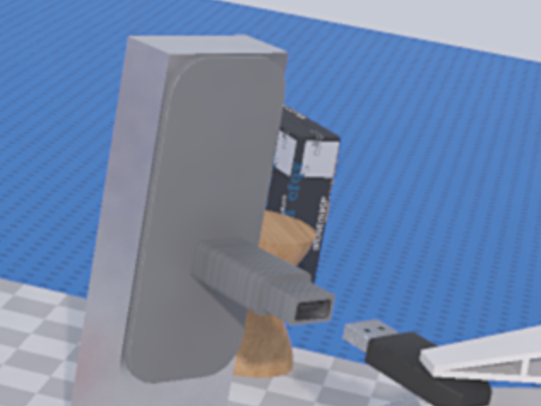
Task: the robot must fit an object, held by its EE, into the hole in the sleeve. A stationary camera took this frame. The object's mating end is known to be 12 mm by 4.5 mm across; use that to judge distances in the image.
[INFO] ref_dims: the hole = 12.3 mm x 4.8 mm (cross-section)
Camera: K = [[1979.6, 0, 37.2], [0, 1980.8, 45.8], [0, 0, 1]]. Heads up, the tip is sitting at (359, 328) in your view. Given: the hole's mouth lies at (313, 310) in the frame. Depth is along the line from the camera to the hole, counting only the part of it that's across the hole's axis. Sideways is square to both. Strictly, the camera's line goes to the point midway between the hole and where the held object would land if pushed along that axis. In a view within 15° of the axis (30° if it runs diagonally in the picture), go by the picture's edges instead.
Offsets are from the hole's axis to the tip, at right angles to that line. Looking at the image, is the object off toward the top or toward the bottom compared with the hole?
It's off toward the top of the image.
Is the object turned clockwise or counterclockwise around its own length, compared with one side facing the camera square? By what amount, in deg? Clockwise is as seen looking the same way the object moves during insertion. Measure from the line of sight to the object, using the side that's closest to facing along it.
30 degrees counterclockwise
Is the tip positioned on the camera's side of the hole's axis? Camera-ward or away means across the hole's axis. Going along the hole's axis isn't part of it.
No
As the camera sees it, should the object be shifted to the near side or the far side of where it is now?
the near side
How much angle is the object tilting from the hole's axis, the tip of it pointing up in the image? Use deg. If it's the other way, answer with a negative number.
2
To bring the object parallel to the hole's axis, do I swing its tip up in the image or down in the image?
Down
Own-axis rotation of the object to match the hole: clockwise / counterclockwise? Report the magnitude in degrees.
3 degrees clockwise
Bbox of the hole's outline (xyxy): [295, 300, 330, 319]
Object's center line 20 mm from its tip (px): (407, 358)
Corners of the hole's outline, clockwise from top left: (298, 304), (330, 300), (327, 316), (295, 319)
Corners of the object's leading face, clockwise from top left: (344, 323), (376, 318), (373, 333), (342, 338)
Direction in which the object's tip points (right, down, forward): [-0.53, -0.30, 0.79]
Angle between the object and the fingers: 65 degrees
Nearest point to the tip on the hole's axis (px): (349, 330)
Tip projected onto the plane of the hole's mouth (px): (322, 308)
